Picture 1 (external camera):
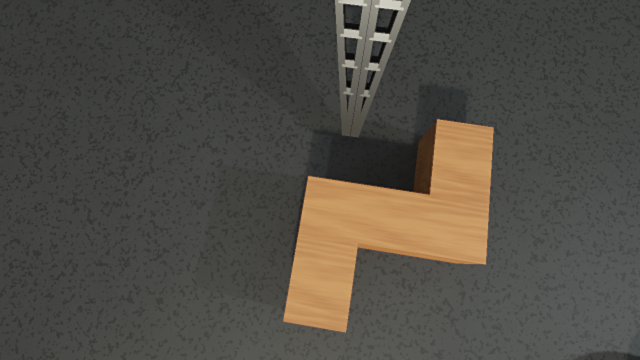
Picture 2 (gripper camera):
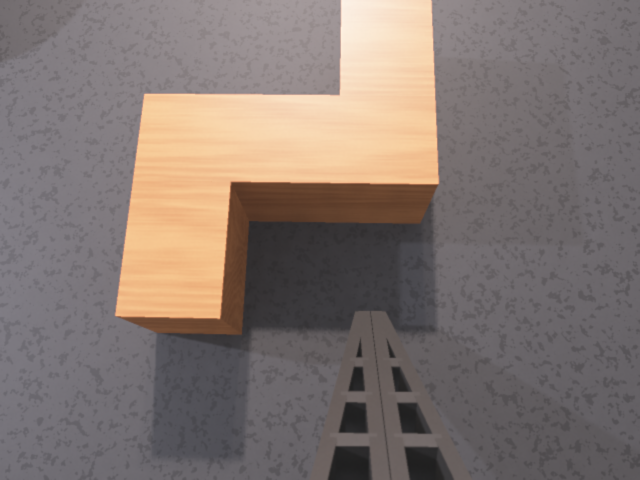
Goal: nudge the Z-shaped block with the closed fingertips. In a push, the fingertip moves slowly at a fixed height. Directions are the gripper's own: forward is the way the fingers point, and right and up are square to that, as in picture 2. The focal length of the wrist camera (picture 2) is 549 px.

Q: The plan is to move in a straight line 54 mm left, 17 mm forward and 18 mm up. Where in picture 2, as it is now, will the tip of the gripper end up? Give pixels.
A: (189, 238)

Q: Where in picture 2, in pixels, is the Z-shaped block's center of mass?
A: (291, 162)

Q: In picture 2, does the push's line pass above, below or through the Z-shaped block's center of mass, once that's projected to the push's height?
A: Below it

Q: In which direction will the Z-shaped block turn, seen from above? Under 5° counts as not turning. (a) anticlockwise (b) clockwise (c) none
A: b

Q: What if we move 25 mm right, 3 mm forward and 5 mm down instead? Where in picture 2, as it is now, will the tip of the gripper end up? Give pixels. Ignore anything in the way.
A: (452, 328)

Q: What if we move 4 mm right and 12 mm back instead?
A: (386, 347)

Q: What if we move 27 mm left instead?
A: (277, 320)
